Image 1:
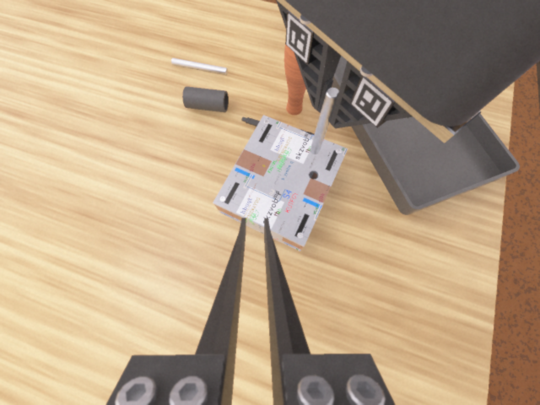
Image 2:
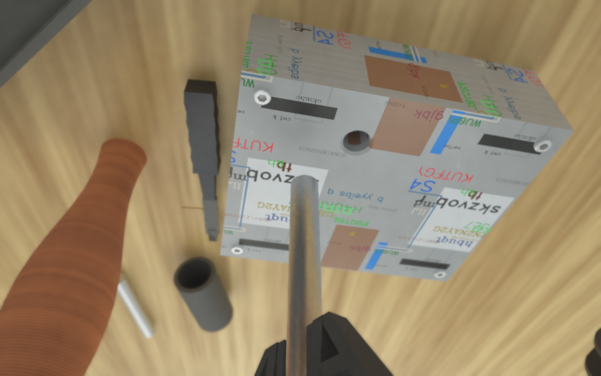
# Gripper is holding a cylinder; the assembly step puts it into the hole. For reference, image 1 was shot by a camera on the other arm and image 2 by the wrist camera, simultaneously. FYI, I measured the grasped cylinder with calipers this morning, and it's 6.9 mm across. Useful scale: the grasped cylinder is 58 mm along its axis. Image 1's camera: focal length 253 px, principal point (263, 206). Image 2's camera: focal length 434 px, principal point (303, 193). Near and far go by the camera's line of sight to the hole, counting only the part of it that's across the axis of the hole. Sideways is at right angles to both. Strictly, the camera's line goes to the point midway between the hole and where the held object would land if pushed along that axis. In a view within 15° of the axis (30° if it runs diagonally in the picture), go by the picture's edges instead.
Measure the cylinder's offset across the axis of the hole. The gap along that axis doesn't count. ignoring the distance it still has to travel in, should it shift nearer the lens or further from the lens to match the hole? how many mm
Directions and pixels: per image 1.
nearer the lens, 13.2 mm
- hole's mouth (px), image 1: (313, 174)
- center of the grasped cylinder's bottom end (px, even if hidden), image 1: (314, 150)
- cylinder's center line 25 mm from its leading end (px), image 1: (321, 130)
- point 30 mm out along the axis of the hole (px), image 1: (321, 155)
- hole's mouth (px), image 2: (356, 143)
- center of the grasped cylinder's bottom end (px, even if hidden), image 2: (304, 183)
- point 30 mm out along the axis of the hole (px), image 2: (368, 235)
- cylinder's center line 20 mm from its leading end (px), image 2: (304, 248)
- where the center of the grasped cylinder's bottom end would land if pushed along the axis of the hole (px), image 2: (304, 154)
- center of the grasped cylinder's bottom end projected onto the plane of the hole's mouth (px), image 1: (312, 157)
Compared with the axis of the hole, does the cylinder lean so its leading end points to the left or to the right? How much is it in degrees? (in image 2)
0°
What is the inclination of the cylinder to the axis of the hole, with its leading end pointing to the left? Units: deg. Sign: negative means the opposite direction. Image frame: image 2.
0
